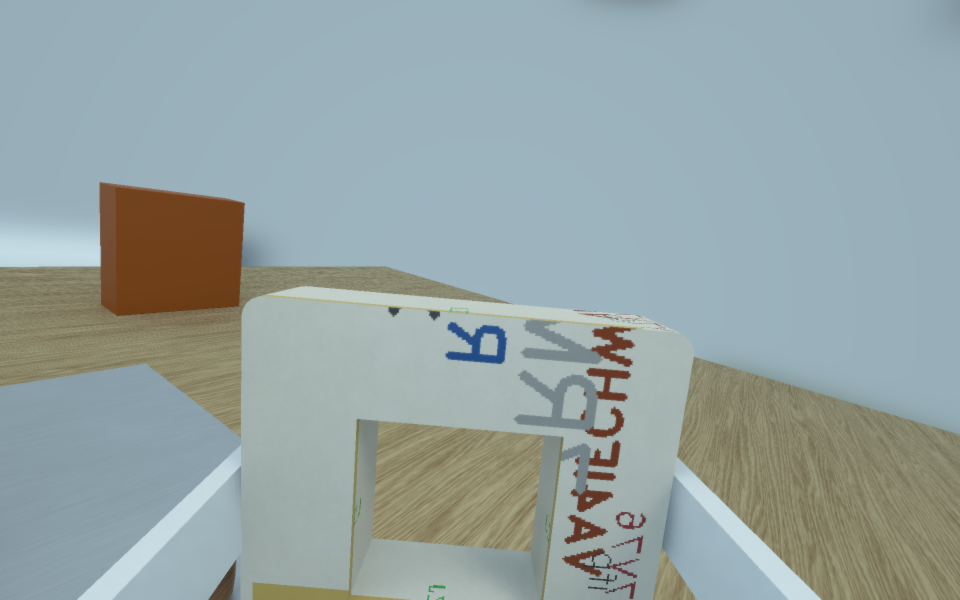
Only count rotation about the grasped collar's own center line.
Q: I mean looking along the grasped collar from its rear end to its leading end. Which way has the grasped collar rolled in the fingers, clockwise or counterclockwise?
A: clockwise
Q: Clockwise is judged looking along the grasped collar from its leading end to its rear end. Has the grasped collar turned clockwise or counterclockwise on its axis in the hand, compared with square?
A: counterclockwise
